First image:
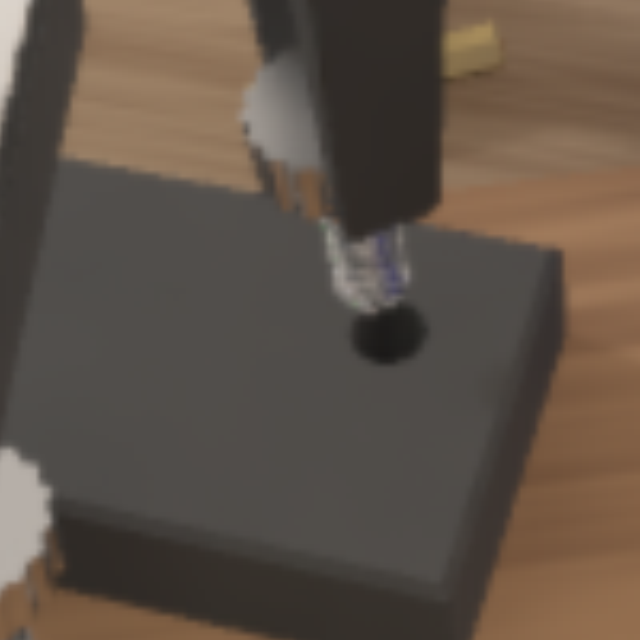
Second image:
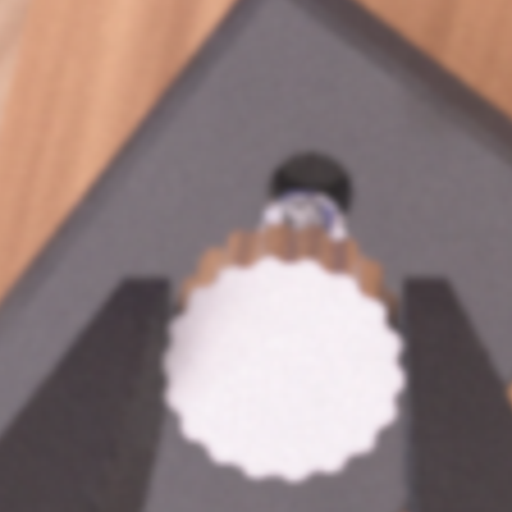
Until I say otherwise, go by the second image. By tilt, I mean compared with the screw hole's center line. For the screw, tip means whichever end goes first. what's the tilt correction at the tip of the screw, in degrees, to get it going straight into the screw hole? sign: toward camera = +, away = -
-3°
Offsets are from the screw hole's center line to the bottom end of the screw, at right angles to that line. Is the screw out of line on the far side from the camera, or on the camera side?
On the far side from the camera, 0.8 mm.
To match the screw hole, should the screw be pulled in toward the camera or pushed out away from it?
Pulled in
